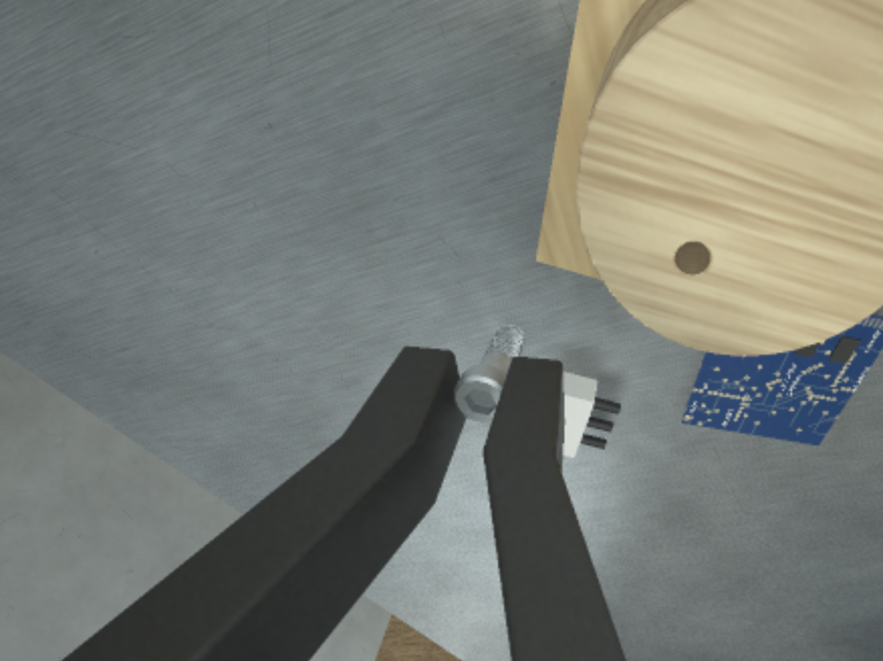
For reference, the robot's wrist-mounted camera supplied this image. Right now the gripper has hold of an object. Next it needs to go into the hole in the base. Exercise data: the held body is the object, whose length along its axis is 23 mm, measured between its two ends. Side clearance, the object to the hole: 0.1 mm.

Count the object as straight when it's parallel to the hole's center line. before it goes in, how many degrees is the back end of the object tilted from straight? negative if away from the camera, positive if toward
+11°
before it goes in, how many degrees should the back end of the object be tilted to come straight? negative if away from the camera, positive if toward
-11°
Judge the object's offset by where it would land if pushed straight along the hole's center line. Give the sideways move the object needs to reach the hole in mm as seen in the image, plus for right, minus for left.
+30.0 mm
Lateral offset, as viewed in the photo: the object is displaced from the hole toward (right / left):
Left
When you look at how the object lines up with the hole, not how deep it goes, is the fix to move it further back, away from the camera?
No
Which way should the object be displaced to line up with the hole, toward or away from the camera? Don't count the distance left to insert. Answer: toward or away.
toward
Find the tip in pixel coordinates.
(511, 337)
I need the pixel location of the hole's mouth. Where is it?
(692, 259)
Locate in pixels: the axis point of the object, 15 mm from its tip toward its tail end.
(492, 376)
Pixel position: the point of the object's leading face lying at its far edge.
(509, 350)
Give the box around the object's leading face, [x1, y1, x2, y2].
[496, 323, 525, 350]
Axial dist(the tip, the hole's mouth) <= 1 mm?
Yes
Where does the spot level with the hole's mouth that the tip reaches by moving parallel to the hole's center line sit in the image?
(511, 335)
